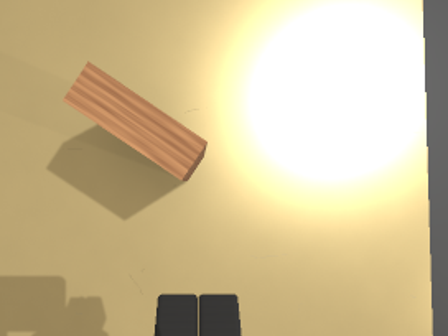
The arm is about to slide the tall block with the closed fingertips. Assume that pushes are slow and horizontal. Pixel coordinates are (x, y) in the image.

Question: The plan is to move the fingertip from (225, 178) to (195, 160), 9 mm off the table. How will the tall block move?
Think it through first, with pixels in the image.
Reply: In the image, it goes mostly left.
The center of mass is at (149, 135). Projected to the push's height, it's at (157, 143).
The push's line passes through the center of mass.
Pushing left, through the center of mass, slides it with almost no turn.
Answer: It slides along with almost no turn.
